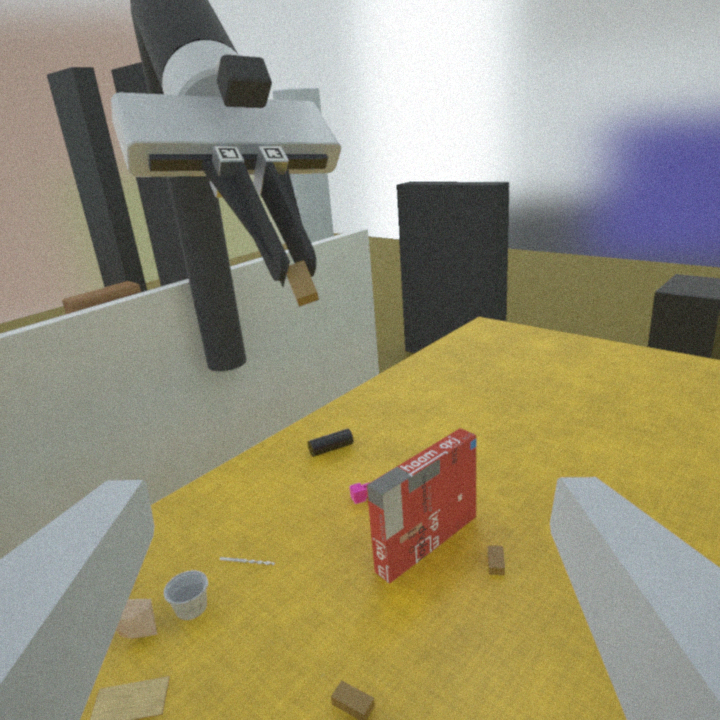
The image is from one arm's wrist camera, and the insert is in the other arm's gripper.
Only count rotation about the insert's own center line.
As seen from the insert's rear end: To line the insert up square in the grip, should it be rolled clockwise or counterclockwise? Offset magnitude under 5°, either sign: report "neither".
Counterclockwise
